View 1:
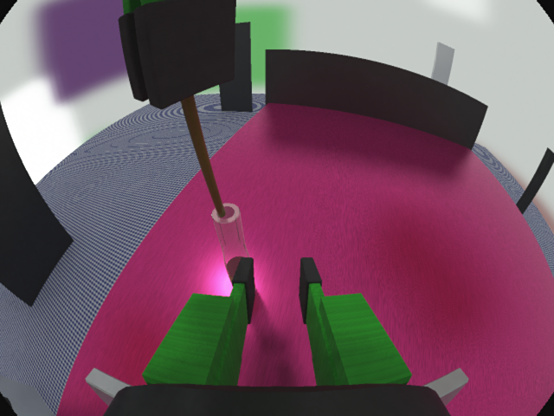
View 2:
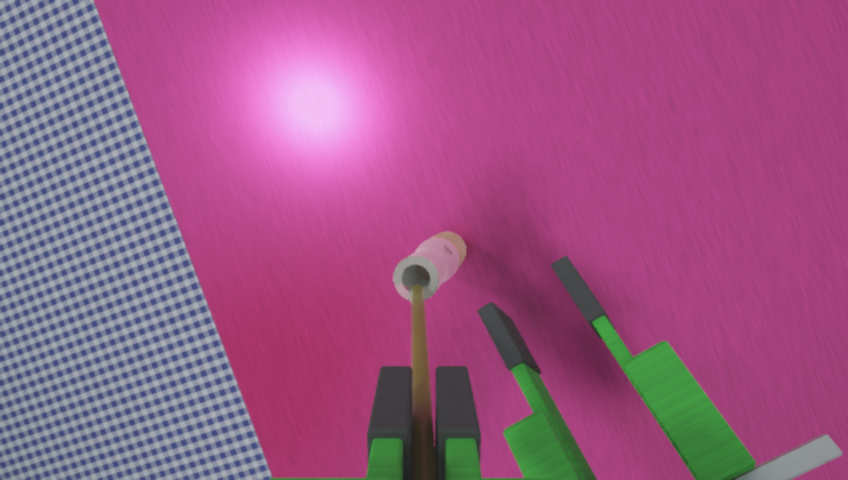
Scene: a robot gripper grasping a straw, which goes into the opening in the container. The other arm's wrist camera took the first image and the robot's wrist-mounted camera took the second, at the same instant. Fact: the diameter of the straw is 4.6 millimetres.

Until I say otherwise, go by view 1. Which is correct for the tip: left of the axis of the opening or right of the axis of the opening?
Left

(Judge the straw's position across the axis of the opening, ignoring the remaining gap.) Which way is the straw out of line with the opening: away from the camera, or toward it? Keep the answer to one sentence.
It is out of line toward the camera.

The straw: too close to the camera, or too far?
Too close

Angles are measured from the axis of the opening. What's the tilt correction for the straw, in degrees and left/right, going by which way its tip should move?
3° left

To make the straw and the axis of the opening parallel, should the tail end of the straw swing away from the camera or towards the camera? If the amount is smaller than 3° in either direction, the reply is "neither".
Away

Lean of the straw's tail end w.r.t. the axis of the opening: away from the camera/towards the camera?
Towards
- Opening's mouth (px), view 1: x=225, y=212
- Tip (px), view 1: x=221, y=213
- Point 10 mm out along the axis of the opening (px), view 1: x=222, y=199
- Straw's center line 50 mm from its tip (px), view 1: x=200, y=147
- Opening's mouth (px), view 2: x=415, y=279
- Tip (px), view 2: x=417, y=290
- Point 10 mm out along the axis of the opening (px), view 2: x=410, y=283
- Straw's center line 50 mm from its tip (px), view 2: x=420, y=359
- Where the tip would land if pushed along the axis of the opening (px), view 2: x=418, y=289
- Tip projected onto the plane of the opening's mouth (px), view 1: x=222, y=216

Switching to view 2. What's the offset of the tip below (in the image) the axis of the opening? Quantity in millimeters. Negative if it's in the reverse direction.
3.7

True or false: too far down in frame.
True
